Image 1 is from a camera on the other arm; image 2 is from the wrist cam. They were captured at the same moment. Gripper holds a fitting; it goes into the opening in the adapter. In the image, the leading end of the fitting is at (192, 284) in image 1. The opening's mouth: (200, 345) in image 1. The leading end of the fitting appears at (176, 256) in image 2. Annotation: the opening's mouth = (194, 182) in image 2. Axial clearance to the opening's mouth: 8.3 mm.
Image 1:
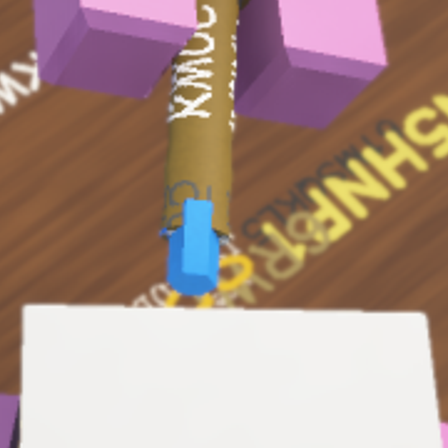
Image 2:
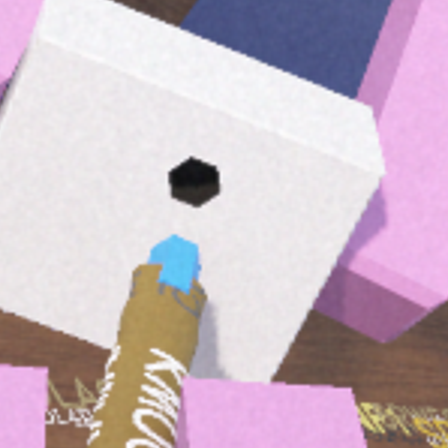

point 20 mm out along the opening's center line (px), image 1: (193, 162)
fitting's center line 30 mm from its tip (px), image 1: (204, 48)
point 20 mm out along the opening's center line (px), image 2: (192, 284)
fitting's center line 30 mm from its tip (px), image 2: (131, 445)
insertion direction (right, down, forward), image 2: [0.04, -0.47, 0.88]
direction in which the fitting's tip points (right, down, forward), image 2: [0.14, -0.48, 0.87]
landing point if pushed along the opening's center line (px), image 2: (178, 216)
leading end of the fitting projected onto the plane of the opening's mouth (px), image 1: (195, 362)
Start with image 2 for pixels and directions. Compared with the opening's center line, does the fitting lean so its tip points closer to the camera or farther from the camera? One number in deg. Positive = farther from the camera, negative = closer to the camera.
-1
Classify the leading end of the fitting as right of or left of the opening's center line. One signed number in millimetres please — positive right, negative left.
-1
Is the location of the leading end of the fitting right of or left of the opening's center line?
left
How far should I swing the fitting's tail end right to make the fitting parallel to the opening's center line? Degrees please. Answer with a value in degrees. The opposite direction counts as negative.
+6
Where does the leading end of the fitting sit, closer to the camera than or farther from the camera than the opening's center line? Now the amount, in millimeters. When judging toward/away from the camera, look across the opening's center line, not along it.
farther, 4 mm
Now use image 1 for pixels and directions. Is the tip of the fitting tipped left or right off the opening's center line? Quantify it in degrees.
left, 5°
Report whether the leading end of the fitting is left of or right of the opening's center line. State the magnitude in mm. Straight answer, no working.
left, 1 mm
